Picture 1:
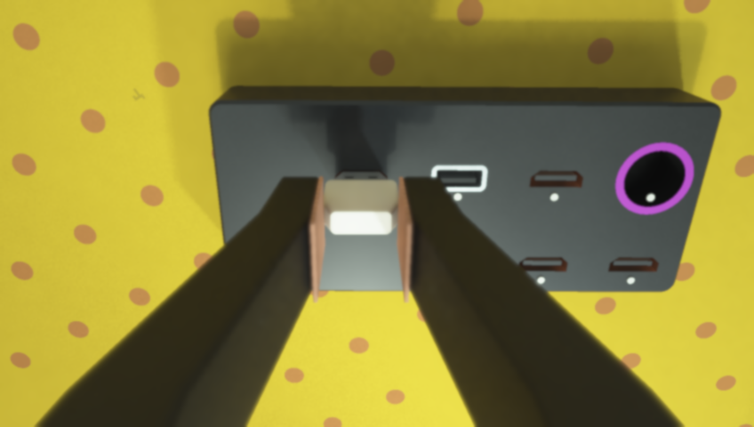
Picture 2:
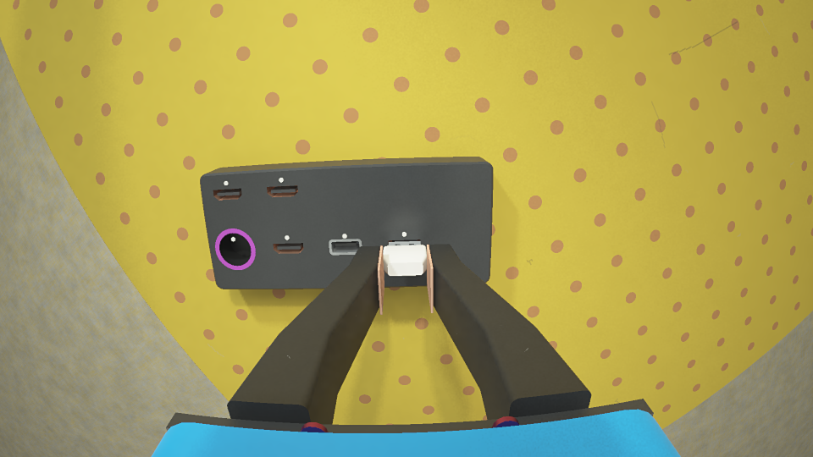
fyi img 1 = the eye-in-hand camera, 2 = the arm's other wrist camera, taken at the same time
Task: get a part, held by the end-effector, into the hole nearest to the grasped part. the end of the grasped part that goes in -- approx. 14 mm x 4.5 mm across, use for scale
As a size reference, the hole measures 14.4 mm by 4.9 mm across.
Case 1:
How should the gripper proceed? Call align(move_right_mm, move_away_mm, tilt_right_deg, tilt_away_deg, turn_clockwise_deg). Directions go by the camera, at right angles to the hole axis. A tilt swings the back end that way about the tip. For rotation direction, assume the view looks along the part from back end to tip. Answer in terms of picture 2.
align(0.0, 0.0, 0, 0, 0)
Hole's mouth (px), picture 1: [361, 178]
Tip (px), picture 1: [361, 179]
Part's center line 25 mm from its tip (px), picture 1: [361, 219]
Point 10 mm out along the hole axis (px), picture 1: [360, 192]
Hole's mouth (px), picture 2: [404, 245]
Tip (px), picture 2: [404, 246]
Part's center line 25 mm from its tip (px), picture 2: [405, 267]
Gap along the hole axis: 1 mm
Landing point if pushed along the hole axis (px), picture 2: [404, 245]
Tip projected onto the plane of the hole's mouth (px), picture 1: [361, 178]
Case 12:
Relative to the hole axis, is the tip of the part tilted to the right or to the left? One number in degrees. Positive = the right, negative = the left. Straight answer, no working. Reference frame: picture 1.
-0.4
